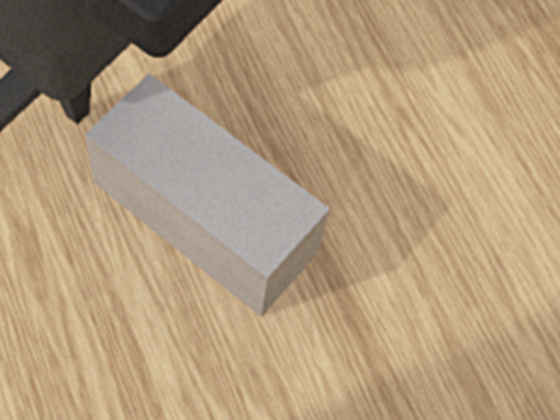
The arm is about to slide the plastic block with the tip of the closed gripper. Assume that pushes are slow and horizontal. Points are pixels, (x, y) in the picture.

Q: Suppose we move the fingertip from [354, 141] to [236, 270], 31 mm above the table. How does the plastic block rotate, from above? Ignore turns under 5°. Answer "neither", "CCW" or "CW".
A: CW
